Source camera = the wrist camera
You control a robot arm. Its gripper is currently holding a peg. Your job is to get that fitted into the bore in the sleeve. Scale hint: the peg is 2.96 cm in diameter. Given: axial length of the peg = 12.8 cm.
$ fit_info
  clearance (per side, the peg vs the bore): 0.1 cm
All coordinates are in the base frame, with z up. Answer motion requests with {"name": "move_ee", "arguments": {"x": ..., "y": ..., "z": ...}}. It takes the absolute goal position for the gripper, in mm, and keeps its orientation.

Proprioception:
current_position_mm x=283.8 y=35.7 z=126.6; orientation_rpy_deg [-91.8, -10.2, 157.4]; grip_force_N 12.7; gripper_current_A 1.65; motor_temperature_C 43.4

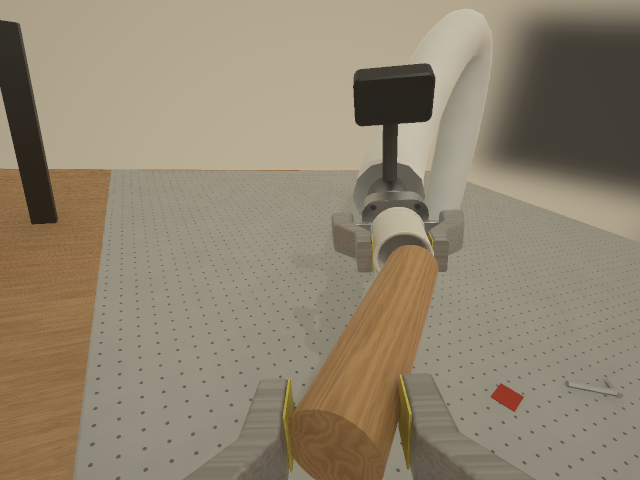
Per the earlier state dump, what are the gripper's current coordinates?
x=283.8 y=35.7 z=126.6
